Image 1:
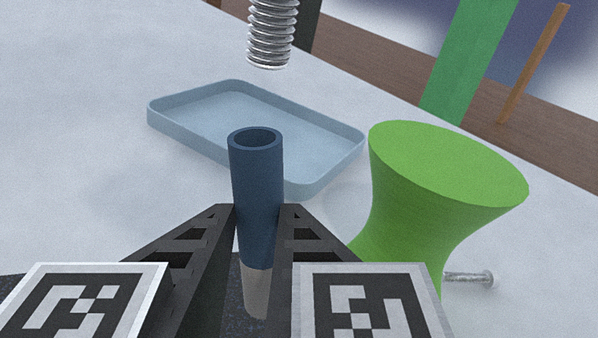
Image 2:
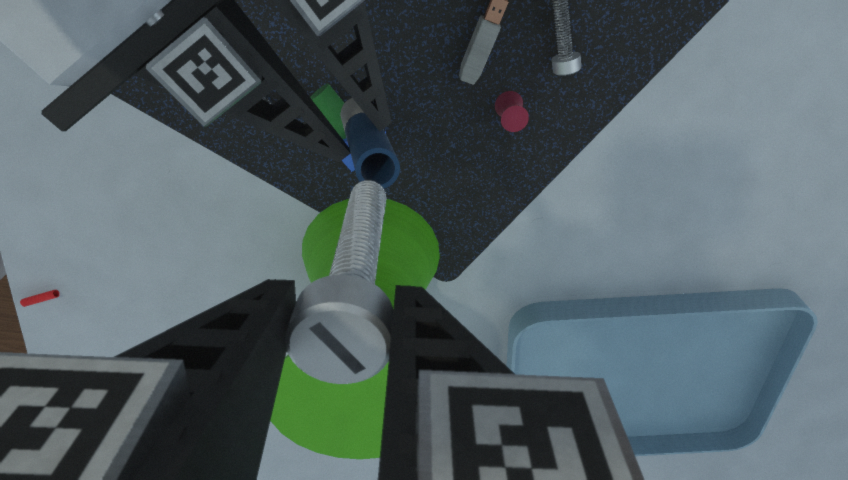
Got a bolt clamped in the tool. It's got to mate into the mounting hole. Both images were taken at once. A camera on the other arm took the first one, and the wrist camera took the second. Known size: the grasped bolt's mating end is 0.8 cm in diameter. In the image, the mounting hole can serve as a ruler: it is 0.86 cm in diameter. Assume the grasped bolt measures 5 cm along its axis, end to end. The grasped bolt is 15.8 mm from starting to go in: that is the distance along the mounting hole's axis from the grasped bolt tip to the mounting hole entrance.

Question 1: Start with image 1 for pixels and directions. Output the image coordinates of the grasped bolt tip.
(266, 61)

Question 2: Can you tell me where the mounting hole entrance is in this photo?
(254, 137)

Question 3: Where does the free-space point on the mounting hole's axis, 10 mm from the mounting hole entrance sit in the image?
(251, 89)

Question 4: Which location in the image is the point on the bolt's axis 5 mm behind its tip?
(270, 32)

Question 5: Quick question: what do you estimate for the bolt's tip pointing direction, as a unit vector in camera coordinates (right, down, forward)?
[-0.18, 0.79, 0.59]

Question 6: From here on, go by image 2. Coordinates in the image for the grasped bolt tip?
(368, 195)

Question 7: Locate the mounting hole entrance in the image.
(377, 169)

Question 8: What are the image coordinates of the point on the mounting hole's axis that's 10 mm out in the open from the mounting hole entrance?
(383, 185)

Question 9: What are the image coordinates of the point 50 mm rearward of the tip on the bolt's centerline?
(338, 348)

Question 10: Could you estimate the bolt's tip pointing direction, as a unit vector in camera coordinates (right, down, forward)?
[0.00, -0.50, 0.86]

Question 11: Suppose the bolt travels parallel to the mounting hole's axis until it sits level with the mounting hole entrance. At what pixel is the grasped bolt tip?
(361, 169)

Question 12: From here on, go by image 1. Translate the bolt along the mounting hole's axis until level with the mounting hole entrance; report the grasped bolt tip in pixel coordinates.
(270, 143)

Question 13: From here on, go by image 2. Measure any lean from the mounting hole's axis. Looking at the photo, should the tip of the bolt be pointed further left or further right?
It should be pointed further left.

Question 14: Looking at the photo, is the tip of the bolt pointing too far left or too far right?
It's pointing too far right.

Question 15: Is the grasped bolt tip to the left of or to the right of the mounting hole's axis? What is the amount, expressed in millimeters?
Left, 4.0 mm

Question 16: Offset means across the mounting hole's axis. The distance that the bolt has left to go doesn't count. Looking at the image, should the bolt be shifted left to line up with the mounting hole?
No

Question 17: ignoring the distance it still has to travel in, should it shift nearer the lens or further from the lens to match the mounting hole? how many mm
further from the lens, 1.4 mm

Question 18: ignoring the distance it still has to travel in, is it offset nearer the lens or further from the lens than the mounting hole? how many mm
nearer the lens, 1.4 mm
